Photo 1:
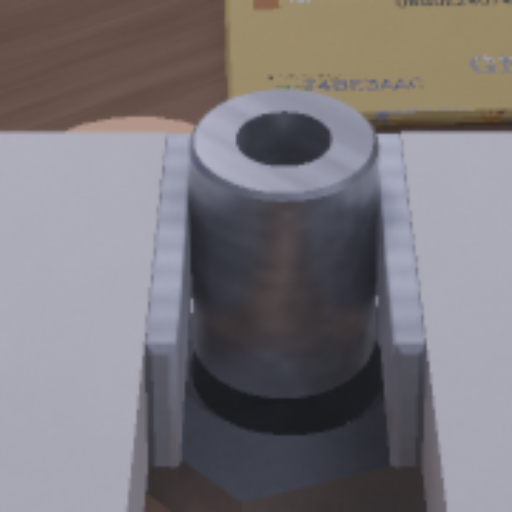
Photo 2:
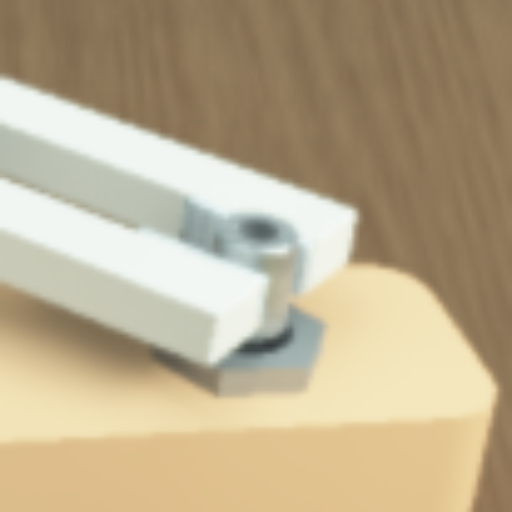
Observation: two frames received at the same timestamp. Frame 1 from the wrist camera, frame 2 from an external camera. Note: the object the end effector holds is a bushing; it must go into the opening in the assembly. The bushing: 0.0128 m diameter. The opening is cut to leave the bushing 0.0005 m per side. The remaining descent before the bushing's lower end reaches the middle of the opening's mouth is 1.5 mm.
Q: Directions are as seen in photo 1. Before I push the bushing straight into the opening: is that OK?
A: Yes. It's lined up and straight, so guide it straight in.
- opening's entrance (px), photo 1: [287, 351]
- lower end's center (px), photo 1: [283, 333]
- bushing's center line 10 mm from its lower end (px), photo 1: [283, 212]
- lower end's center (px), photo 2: [244, 319]
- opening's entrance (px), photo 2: [241, 327]
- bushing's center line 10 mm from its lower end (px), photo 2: [253, 263]
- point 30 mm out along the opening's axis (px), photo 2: [269, 157]
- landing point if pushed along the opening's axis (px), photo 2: [242, 327]
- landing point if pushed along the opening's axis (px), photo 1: [283, 350]
